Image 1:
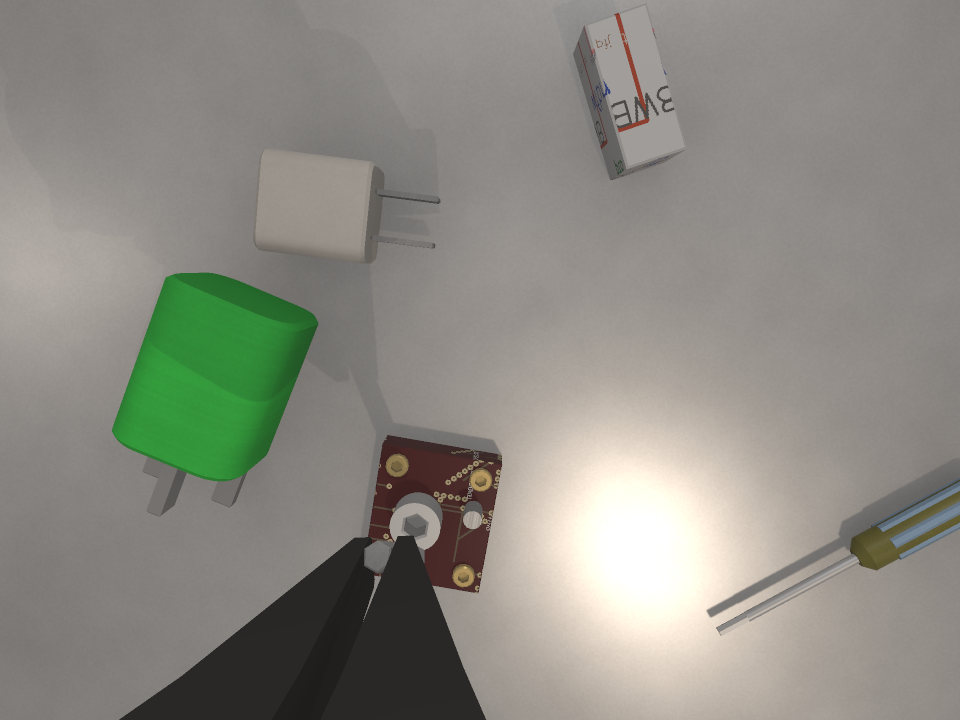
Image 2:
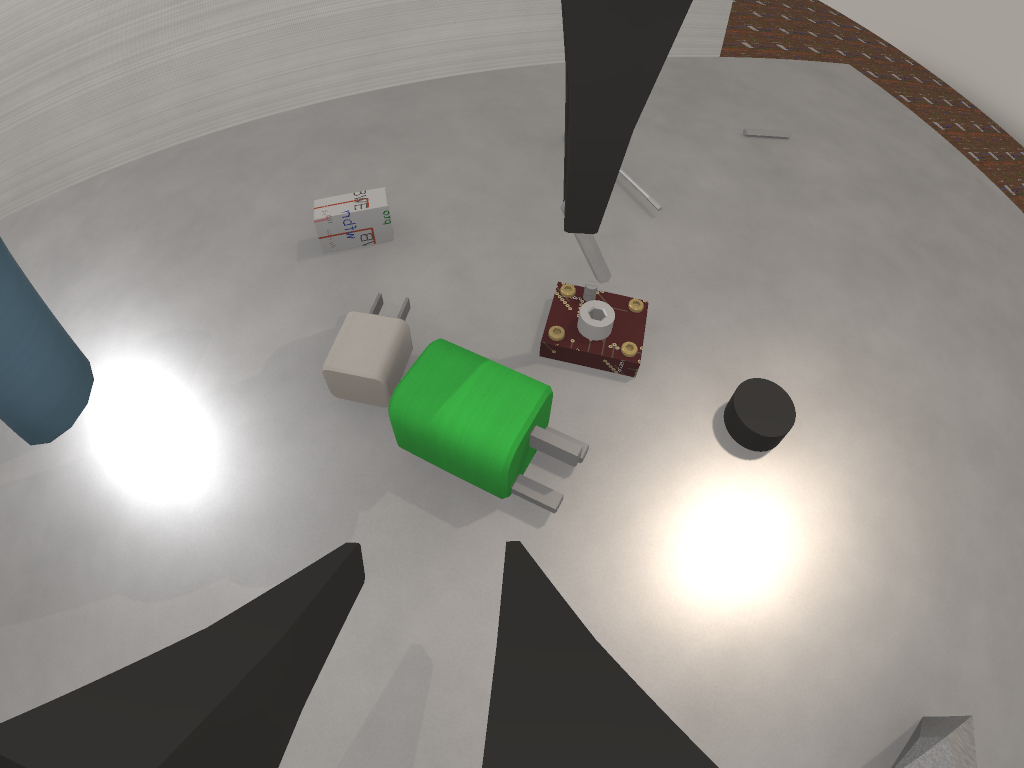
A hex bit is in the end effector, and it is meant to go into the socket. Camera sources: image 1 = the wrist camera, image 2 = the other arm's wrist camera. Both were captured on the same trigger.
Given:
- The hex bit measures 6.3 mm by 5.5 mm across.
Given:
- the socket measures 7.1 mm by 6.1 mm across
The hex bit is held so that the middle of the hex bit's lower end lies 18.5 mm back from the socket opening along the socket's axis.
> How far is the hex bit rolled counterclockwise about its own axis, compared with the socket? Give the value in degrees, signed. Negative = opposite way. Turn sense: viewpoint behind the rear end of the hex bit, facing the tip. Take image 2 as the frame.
13
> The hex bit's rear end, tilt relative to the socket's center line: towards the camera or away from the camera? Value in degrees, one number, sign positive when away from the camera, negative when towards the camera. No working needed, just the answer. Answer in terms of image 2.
-9
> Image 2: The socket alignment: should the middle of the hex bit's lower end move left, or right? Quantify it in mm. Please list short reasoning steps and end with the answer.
Tip at [604, 278], socket at [597, 313]
Gap along the axis ≈ 18.5 mm
Pushed straight in, it lands at [597, 309]
Its miss has a component of 0.9 px left
Scale that way ≈ 2.43 px/mm
Offset = 0.9 / 2.43 = 0.4 mm
So: Right, 0.4 mm
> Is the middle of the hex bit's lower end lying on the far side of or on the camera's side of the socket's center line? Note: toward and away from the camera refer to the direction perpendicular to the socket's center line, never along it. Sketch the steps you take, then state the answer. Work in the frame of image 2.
Image 2: tip at [604, 278], socket at [597, 313]
Image 1: tip at [414, 556], socket at [414, 527]
Let g be the gap along the axis, d the offset away from image 2's camera, and s the offset to the right in image 2
s ≈ -0.4 mm
In image 2 it looks 13.9 mm out along the axis: 0.68 g + 0.74 d = 13.9
In image 1 it looks 1.9 mm across the axis (right is positive): 0.99 d + 0.11 s = 1.9
Solving: g = 18.3 mm, d = 2.0 mm
So: Far side
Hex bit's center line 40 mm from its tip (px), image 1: [377, 556]
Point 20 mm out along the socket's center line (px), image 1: [405, 559]
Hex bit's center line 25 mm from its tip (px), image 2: [583, 234]
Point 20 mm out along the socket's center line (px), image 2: [604, 279]
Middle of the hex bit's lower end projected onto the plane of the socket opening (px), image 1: [421, 527]
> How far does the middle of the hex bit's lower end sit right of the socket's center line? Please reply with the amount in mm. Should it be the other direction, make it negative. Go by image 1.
1.9
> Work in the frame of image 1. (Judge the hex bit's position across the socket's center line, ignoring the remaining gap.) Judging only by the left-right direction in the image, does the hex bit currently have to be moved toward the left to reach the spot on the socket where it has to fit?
Yes
